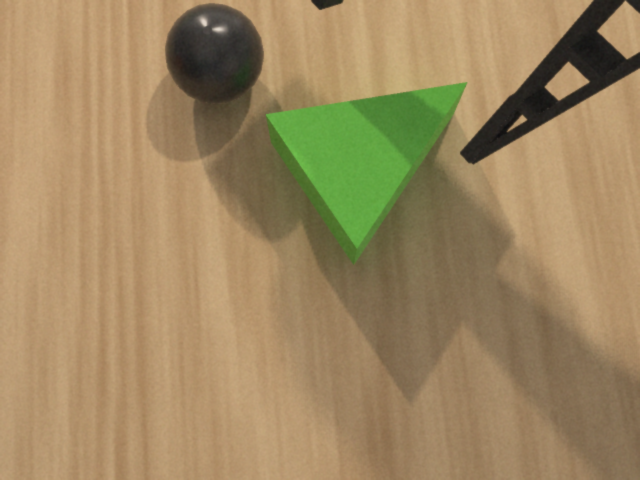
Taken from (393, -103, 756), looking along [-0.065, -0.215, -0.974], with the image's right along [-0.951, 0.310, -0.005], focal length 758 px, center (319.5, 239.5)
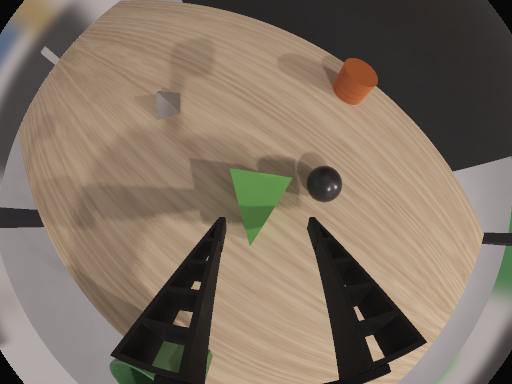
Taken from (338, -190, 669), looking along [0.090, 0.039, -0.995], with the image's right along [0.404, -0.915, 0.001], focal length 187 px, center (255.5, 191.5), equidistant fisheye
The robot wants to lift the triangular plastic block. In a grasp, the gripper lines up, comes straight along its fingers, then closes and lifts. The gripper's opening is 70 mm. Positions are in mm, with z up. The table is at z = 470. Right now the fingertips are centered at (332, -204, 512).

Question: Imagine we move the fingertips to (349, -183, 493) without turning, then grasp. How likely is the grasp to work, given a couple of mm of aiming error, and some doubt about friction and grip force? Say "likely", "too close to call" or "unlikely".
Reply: likely
